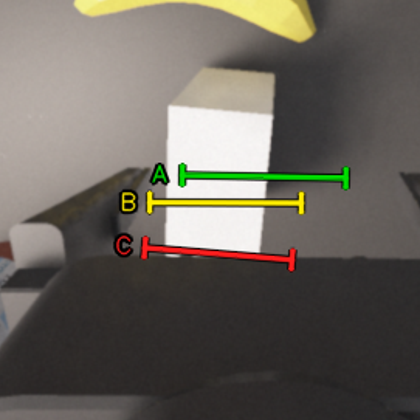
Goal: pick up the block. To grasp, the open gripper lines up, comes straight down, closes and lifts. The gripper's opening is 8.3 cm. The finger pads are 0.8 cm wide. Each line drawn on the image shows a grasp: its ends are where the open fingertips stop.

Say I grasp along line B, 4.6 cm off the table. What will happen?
It's held firmly, and lifts cleanly.
